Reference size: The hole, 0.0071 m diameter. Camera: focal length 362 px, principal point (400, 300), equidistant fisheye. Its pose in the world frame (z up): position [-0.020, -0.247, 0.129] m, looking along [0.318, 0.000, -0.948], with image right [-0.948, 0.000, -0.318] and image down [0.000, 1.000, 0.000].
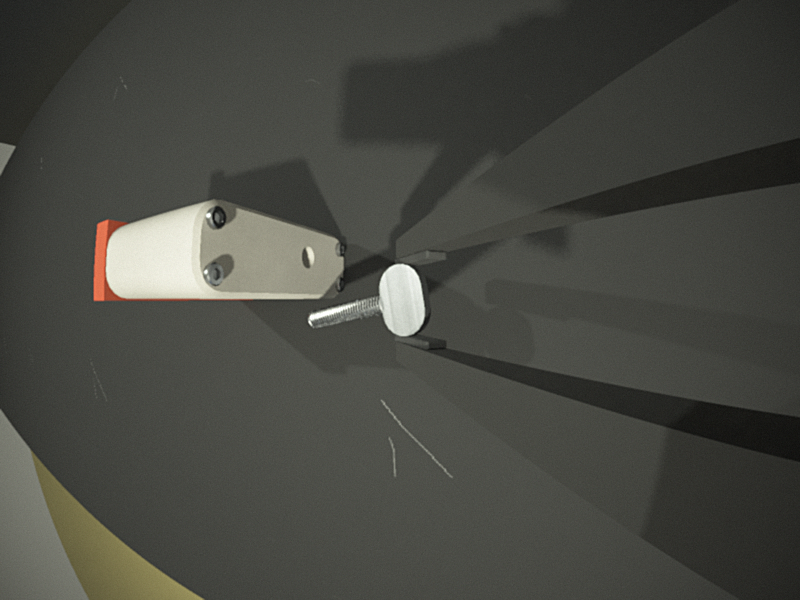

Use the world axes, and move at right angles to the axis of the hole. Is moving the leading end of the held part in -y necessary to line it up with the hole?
Yes

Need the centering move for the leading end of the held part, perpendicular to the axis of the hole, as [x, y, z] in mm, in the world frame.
[0.0, -20.6, 2.6]

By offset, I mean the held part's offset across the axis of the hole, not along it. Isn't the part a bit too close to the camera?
No

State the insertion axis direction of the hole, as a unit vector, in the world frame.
[1.00, 0.00, 0.00]

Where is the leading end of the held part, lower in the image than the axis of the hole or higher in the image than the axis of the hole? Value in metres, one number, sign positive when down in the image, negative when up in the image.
0.0207

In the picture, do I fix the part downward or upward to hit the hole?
Fix it upward in the picture.

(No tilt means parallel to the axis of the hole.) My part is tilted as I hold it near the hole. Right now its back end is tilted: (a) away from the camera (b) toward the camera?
b

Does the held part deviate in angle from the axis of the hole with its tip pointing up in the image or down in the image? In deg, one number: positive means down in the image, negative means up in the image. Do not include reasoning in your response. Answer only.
11

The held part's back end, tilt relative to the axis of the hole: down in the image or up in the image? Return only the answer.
Up

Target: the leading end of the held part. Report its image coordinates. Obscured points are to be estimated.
(314, 319)

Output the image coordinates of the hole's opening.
(307, 257)

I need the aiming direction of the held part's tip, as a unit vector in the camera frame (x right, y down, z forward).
[-0.81, 0.17, 0.56]

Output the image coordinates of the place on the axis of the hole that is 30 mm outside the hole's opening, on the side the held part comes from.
(392, 252)

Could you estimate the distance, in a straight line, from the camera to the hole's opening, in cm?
12.2 cm

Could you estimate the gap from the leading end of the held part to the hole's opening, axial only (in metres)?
0.0010

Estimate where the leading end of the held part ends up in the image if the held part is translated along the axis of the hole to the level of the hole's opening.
(311, 319)

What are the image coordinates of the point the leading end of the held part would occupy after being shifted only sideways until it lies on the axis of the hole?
(310, 257)
